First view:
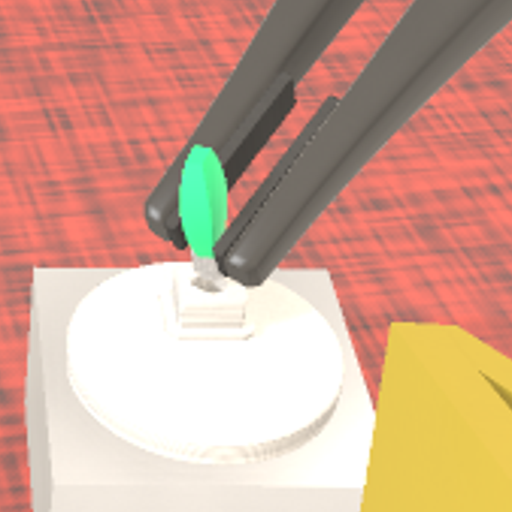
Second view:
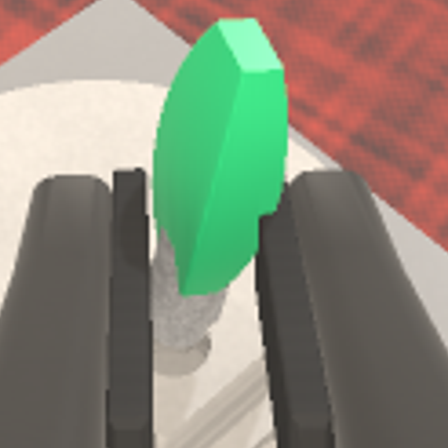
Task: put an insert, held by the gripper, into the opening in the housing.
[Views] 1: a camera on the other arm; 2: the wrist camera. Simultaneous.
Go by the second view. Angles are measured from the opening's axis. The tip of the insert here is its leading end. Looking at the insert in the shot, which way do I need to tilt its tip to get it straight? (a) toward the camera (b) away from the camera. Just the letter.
b
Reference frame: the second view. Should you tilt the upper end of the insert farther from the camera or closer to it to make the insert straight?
closer
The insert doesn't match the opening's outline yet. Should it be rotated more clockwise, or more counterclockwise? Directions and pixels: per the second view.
It should be rotated more counterclockwise.
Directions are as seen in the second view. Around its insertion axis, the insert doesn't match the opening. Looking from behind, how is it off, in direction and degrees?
Clockwise by 25.4°
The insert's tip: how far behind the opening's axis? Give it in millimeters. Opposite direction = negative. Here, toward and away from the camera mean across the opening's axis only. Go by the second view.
0.0
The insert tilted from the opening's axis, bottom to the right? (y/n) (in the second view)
No
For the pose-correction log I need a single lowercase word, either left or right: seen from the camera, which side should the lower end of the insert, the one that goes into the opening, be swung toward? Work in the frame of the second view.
right
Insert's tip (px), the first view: (212,271)
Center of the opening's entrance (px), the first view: (211,282)
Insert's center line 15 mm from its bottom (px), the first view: (204,205)
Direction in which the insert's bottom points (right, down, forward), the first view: [0.21, 0.78, 0.59]
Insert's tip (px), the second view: (173,320)
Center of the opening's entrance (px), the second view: (171,341)
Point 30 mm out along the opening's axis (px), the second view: (187,54)
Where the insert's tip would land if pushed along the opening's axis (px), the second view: (172,341)
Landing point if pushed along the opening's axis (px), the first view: (211,282)
